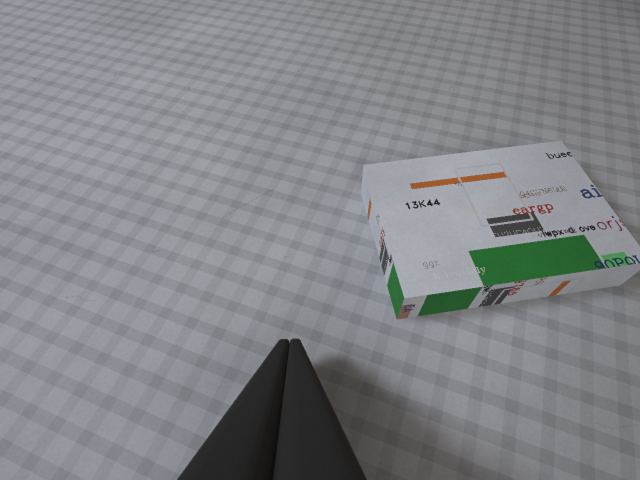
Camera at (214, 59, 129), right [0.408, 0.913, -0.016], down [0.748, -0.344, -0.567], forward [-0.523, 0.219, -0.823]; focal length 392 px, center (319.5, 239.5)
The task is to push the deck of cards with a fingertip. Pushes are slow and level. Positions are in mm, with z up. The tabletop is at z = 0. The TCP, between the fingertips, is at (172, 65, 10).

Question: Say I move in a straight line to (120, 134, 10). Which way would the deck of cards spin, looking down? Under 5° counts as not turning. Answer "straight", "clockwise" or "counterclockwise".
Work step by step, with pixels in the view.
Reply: The push goes from (290, 350) to (398, 172).
In the view, it goes mostly up.
The center of mass is at (486, 222).
The push's line passes left of the center of mass.
Pushing up, left of the center of mass, turns it clockwise.
Answer: clockwise
